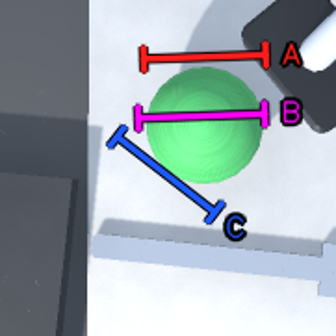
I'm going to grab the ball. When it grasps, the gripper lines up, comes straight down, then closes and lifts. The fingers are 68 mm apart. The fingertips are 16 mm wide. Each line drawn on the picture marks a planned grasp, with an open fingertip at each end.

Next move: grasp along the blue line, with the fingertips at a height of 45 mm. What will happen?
It slips out as the fingers close.
